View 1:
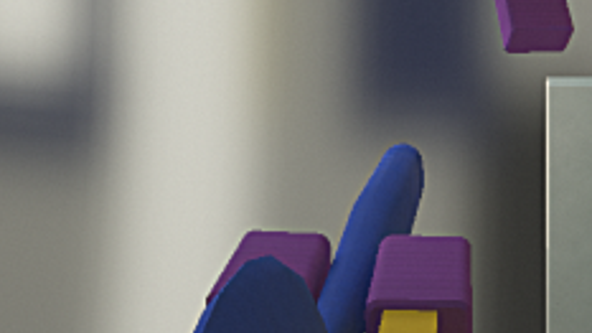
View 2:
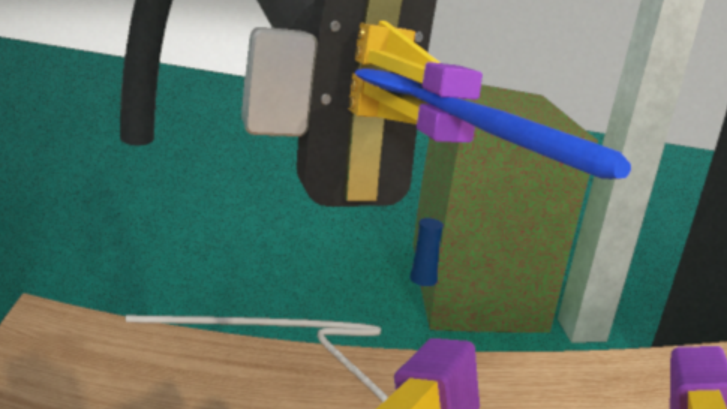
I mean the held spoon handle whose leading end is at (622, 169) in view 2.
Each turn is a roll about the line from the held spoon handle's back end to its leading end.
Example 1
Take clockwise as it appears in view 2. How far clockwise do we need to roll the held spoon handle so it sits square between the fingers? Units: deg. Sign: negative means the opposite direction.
-5.6
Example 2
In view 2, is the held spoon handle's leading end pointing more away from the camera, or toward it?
Toward
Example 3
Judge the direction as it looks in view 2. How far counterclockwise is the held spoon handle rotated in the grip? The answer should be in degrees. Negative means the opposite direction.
-5.6
